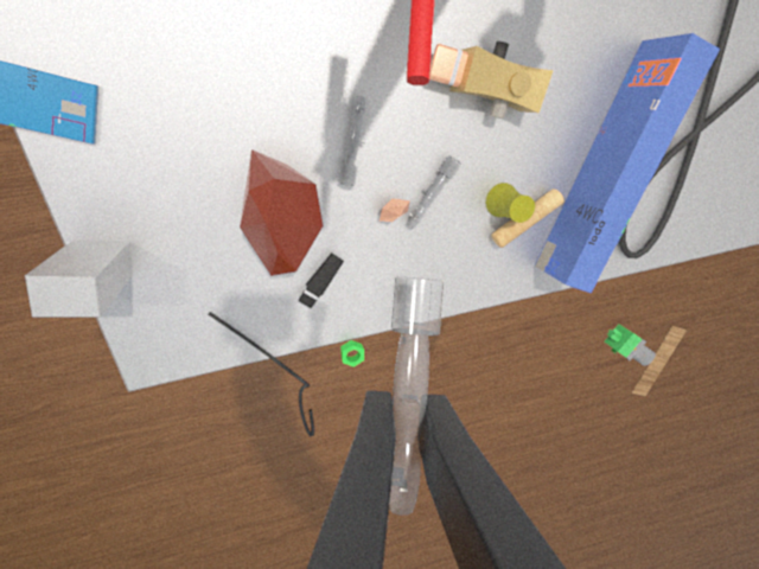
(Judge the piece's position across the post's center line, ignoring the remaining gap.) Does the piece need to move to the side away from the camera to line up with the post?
No
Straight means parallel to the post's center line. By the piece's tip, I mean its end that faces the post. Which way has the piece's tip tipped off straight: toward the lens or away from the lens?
Toward the lens, by 2°.
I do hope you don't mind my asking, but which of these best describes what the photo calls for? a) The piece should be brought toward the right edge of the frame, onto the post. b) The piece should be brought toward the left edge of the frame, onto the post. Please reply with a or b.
b
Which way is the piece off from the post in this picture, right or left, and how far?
Right, 3.2 mm
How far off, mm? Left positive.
-3.2 mm
